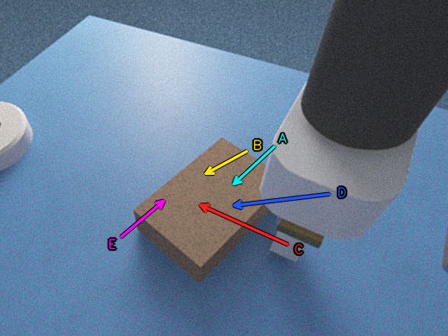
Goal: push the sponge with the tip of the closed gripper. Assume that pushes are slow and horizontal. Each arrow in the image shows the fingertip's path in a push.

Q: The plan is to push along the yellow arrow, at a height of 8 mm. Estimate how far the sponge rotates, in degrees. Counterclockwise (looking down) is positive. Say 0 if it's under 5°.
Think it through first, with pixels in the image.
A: The push goes from (246, 151) to (205, 173).
In the image, it goes mostly left.
The center of mass is at (211, 204).
The push's line passes above the center of mass.
Pushing left, above the center of mass, turns it counterclockwise.
Answer: 21
